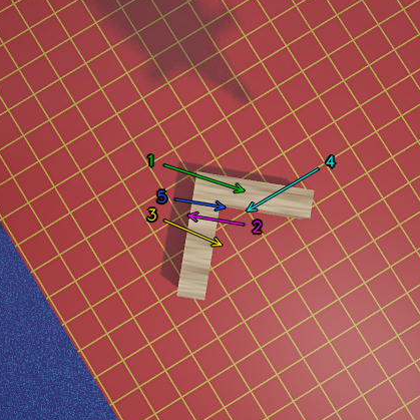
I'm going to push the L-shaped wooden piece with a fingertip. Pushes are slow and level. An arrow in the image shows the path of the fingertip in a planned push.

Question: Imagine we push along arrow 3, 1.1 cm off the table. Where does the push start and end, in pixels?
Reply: From (164, 220) to (221, 244)

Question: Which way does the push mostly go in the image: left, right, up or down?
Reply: right

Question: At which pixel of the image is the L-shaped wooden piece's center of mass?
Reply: (227, 219)

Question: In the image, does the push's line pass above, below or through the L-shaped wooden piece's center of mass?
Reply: Below it

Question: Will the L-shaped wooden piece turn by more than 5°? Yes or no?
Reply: Yes
